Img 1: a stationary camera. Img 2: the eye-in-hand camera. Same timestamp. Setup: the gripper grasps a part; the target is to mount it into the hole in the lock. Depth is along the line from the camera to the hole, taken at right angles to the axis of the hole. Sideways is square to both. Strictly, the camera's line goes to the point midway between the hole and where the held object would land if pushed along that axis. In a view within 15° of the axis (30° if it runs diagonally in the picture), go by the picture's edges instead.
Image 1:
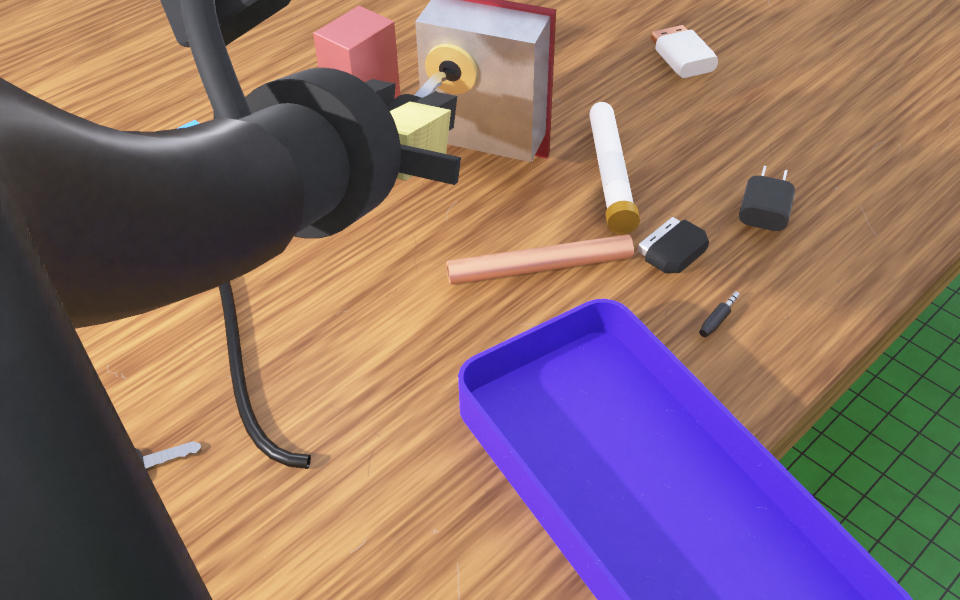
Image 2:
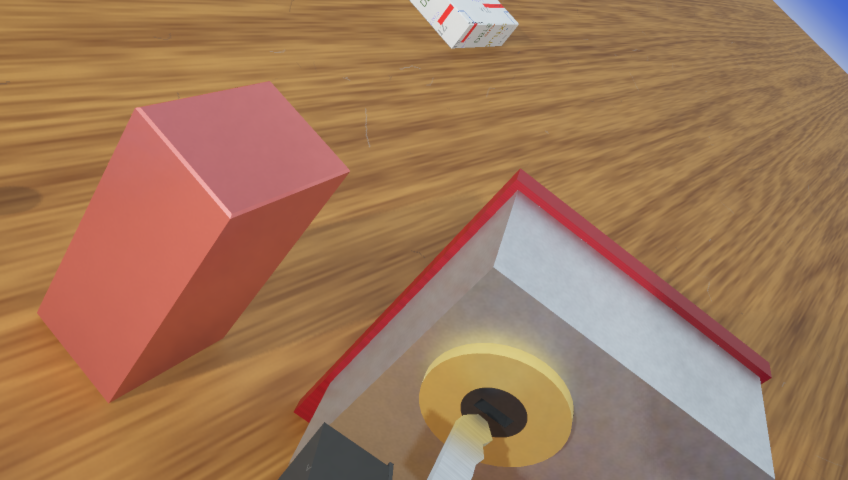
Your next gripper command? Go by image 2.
Tilt the part's rear end 7° right and 3° to the far side, pivoting on its tip. Move the part 2.4 mm right and 1.3 mm to the far side. Then push it straight in.
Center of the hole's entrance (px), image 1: [450, 70]
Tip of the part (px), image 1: [443, 74]
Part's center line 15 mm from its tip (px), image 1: [430, 87]
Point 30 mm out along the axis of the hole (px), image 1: [430, 100]
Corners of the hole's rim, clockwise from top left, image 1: [443, 67], [456, 70], [456, 74], [443, 71]
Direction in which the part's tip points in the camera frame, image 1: [0.46, -0.65, 0.61]
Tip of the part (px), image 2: [479, 420]
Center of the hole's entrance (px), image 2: [493, 412]
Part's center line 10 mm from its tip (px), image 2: [463, 455]
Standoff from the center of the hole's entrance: 4.4 mm
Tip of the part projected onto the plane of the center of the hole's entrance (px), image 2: [483, 405]
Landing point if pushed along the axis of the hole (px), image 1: [445, 69]
